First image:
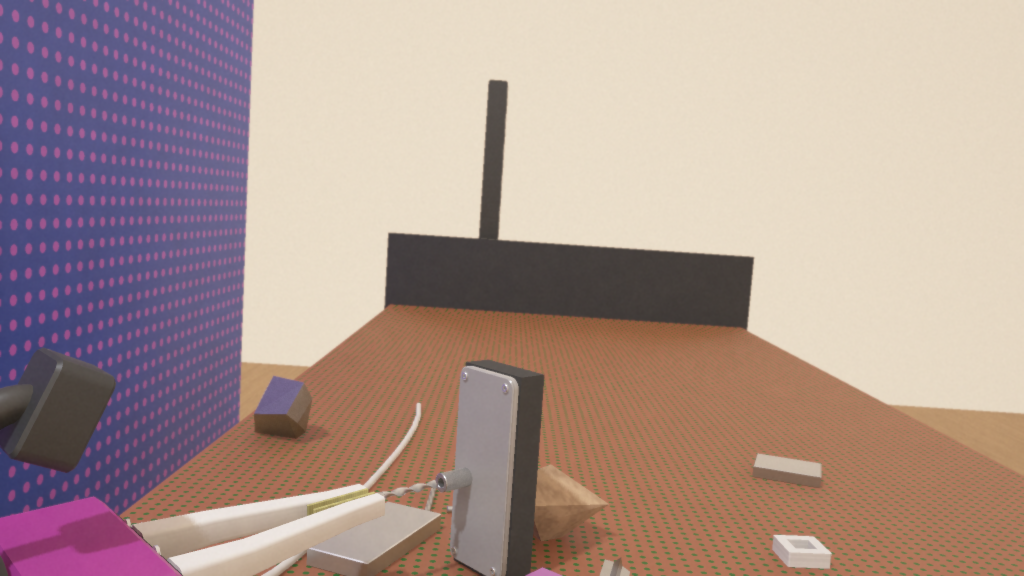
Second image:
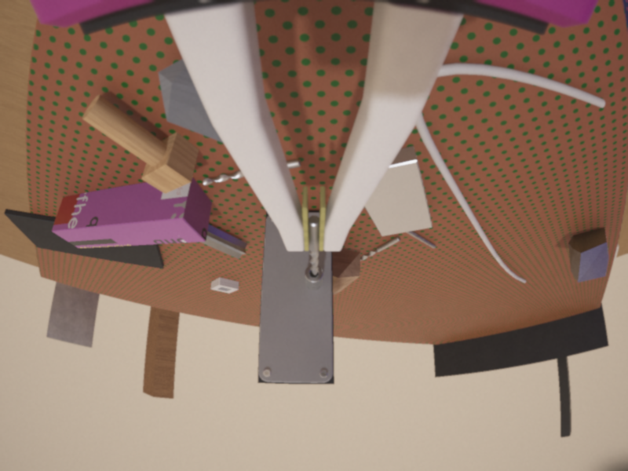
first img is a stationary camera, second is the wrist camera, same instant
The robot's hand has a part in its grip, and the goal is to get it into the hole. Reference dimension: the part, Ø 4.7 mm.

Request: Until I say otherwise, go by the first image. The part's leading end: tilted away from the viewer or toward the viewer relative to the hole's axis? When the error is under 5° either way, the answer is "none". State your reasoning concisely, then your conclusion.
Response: If it were straight, the part would be seen about 53° from end-on
It's seen about 53° from end-on
Its rear end leans 53 - 53 = 0°
Answer: none
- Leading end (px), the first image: [435, 484]
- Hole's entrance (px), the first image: [440, 483]
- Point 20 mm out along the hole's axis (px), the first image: [411, 489]
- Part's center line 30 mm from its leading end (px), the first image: [390, 494]
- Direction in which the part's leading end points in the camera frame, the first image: [0.73, -0.02, 0.69]
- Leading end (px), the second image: [314, 271]
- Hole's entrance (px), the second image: [313, 273]
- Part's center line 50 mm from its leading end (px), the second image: [314, 234]
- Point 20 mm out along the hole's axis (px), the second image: [313, 261]
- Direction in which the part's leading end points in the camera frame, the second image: [0.00, 0.42, 0.91]
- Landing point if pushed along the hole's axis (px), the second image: [314, 273]
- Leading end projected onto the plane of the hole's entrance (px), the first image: [440, 482]
